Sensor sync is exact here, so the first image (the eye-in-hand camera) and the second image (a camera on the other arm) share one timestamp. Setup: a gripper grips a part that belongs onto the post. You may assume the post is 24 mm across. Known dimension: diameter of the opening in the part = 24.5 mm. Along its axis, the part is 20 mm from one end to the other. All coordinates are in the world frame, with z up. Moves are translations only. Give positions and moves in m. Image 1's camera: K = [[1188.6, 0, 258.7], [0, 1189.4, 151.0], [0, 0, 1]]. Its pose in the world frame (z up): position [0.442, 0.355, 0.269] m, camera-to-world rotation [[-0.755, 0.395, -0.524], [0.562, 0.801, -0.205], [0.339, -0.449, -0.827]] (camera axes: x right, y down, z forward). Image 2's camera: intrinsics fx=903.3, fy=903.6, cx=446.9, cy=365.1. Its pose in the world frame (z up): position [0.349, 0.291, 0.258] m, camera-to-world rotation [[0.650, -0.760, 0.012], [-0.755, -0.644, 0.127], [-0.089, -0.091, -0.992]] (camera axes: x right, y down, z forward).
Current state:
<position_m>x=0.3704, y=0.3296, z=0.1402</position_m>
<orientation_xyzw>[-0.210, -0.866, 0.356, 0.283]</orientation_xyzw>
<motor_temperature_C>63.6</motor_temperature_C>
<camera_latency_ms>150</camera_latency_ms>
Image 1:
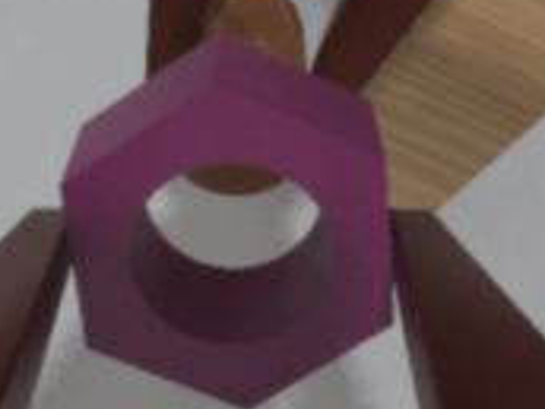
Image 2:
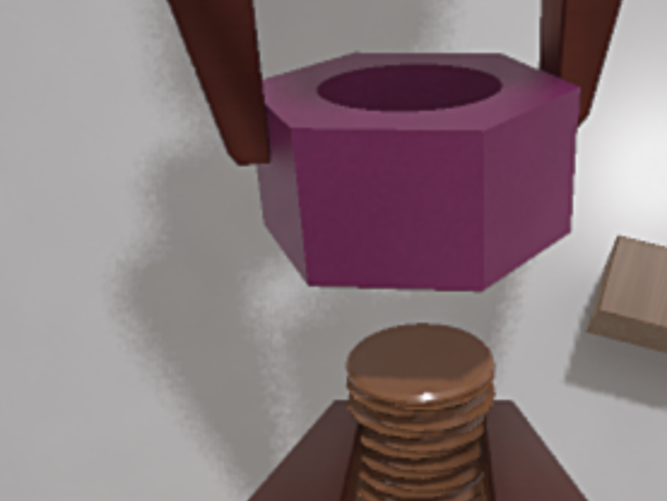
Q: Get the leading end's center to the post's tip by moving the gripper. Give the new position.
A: x=0.3571, y=0.3191, z=0.1280

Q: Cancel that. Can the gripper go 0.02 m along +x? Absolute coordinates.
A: x=0.3904, y=0.3296, z=0.1402
